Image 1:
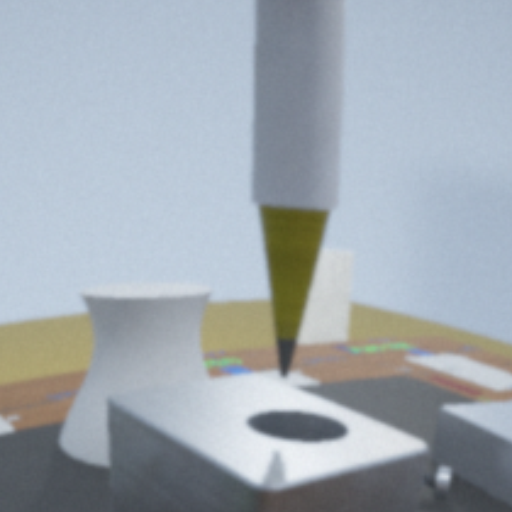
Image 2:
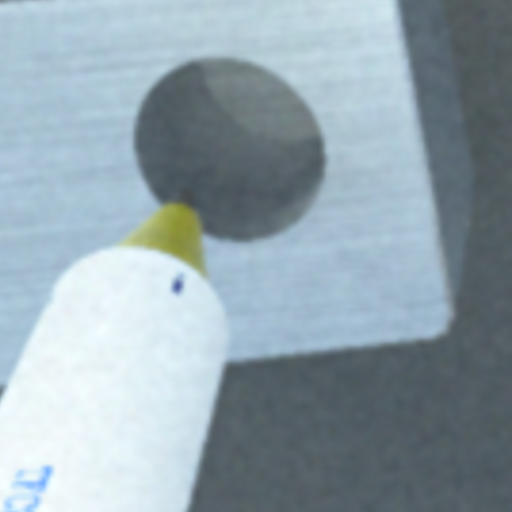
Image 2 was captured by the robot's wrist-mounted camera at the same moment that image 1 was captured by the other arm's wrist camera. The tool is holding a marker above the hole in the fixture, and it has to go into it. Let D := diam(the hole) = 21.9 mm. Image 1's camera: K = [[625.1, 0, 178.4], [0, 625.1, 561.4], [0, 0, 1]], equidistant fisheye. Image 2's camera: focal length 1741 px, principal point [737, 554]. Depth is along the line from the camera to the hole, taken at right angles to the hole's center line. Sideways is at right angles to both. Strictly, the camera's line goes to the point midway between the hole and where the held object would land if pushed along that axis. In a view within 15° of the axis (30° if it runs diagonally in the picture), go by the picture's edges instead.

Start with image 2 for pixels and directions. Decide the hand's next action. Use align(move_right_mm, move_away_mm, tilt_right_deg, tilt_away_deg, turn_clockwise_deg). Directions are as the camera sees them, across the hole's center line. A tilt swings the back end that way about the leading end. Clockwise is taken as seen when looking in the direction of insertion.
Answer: align(1.6, -3.5, -4, 0, 0)
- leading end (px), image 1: [283, 377]
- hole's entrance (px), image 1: [297, 425]
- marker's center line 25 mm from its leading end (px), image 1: [291, 257]
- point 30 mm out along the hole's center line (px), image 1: [307, 281]
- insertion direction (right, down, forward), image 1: [-0.01, 0.85, 0.52]
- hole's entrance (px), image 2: [230, 152]
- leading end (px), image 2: [187, 195]
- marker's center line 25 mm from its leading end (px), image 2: [155, 285]
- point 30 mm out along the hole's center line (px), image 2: [178, 242]
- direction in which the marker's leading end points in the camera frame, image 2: [-0.14, -0.53, 0.84]
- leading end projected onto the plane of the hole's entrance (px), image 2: [203, 168]
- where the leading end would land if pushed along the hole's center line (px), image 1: [280, 421]

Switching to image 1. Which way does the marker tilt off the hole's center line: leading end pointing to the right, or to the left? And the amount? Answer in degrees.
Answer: 1° left

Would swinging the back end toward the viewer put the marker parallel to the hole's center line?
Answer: no

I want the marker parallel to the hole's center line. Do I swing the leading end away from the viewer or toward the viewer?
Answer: toward
